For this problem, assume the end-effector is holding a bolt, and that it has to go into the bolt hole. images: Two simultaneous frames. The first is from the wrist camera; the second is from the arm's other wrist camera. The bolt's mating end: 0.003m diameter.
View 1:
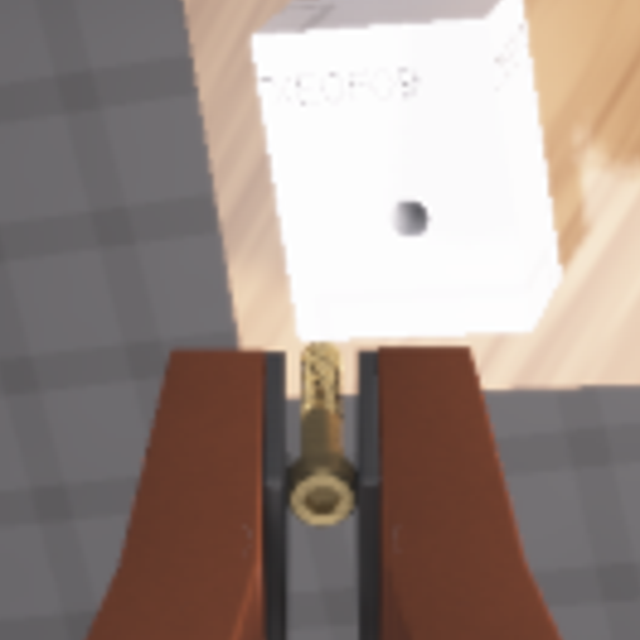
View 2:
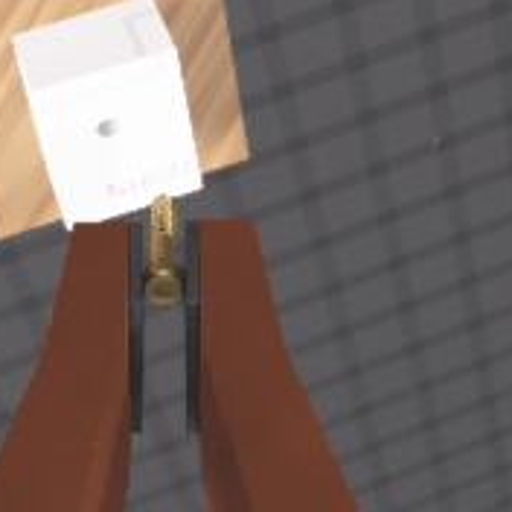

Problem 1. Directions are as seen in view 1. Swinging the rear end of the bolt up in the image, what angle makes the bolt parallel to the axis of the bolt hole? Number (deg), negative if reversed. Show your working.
Tip at [321, 356]
10 mm back along its center line: [321, 438]
If it were straight, that would be at [281, 412]
The difference has a component of 25.8 px down in the image
At about 13.44 px/mm, that's 25.8 / 13.44 = 1.9 mm
Its rear end leans asin(1.9 / 10) = 11° that way, so its tip points up in the image
Final answer: 11

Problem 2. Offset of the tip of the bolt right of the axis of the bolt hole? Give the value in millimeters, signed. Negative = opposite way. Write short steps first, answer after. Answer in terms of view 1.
Tip at [321, 356], bolt hole at [409, 218]
Gap along the axis ≈ 19.0 mm
Pushed straight in, it lands at [387, 264]
Its miss has a component of 22.1 px left
Scale that way ≈ 12.5 px/mm
Offset = 22.1 / 12.5 = 1.8 mm
Final answer: -1.8

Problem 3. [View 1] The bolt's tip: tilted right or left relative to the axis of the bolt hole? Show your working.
Tip at [321, 356]
10 mm back along its center line: [321, 438]
If it were straight, that would be at [281, 412]
The difference has a component of 38.2 px right
At about 14.16 px/mm, that's 38.2 / 14.16 = 2.7 mm
Its rear end leans asin(2.7 / 10) = 16° that way, so its tip points left
Final answer: Left

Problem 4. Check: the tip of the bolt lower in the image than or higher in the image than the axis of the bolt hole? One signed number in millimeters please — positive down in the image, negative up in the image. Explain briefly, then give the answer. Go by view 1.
Tip at [321, 356], bolt hole at [409, 218]
Gap along the axis ≈ 19.0 mm
Pushed straight in, it lands at [387, 264]
Its miss has a component of 48.3 px down in the image
Scale that way ≈ 11.99 px/mm
Offset = 48.3 / 11.99 = 4.0 mm
Final answer: 4.0
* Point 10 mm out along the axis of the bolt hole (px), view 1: [376, 263]
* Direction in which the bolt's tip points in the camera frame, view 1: [-0.01, -0.43, 0.90]
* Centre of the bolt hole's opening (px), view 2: [109, 128]
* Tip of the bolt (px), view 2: [163, 203]
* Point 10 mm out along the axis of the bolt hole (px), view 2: [129, 180]
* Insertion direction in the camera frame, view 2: [-0.28, -0.57, 0.77]
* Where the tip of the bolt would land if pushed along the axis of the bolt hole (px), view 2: [121, 101]

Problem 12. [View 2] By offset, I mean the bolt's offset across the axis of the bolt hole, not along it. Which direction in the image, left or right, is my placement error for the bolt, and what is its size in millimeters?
Right, 2.8 mm

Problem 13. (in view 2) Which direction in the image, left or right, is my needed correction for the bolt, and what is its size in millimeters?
Left, 2.8 mm
